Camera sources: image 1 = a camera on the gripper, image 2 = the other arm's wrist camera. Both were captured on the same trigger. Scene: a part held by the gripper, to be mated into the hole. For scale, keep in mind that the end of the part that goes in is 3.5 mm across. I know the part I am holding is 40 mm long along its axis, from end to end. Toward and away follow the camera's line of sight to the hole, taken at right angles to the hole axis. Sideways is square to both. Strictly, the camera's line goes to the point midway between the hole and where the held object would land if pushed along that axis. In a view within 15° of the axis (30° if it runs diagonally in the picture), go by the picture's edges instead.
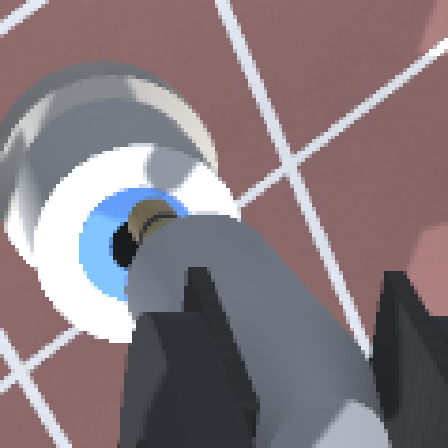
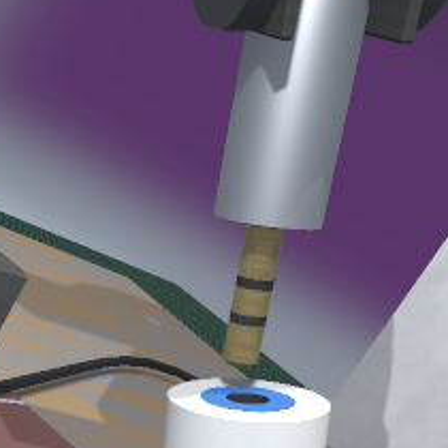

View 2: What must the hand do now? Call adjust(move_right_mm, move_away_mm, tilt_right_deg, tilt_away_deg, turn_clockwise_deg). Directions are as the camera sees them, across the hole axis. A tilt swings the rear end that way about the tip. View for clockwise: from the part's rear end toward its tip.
adjust(1.2, -2.8, -5, -1, 0)
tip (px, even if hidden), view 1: (149, 217)
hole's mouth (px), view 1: (138, 245)
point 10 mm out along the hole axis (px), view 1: (160, 289)
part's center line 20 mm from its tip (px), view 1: (225, 318)
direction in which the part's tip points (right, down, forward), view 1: [-0.08, -0.34, 0.94]
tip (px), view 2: (239, 364)
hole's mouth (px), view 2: (247, 398)
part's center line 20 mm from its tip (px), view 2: (279, 154)
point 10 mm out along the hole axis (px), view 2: (258, 296)
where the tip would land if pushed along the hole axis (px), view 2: (236, 390)
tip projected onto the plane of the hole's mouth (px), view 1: (143, 207)
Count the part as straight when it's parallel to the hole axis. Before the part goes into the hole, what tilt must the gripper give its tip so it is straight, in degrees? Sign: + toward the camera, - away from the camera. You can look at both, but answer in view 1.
-3.8°
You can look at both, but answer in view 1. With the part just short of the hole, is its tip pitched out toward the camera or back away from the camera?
Out toward the camera
